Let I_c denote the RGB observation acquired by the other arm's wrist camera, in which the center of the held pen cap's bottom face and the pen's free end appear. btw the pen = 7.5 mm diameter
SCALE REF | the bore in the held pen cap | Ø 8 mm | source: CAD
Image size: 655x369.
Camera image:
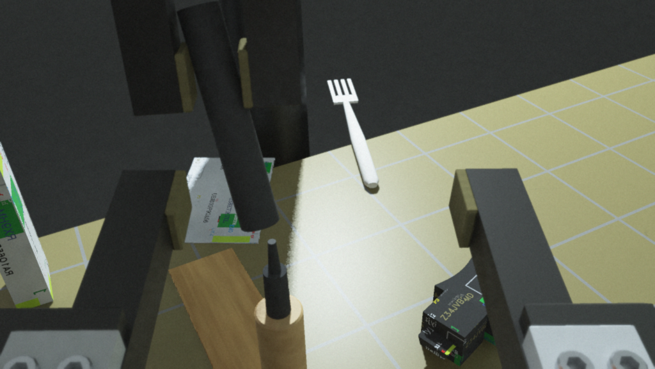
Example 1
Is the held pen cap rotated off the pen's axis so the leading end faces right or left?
Right
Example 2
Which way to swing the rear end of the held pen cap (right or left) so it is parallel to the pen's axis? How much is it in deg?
Right, 9.5°
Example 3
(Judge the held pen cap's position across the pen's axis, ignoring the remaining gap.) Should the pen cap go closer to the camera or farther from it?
Farther
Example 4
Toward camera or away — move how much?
1 mm away from the camera.
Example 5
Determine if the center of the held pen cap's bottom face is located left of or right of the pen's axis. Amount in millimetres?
Left, 2 mm
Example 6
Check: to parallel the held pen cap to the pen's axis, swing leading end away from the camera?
Yes
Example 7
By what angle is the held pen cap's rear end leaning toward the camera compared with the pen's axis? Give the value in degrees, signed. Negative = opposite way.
-23.1
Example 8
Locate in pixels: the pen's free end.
(271,241)
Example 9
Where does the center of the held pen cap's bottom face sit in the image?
(260,224)
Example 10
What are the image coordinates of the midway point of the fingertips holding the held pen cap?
(220,102)
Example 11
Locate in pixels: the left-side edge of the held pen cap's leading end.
(241,230)
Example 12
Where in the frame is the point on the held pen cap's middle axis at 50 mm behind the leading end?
(205,33)
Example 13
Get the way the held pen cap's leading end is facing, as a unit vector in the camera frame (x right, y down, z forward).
[0.24, 0.94, 0.23]
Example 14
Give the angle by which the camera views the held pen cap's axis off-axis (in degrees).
74.6°
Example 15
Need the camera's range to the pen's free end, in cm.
16.4 cm
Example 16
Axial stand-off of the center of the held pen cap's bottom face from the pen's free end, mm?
7 mm
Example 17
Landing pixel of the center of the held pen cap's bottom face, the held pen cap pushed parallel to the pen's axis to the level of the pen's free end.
(263,245)
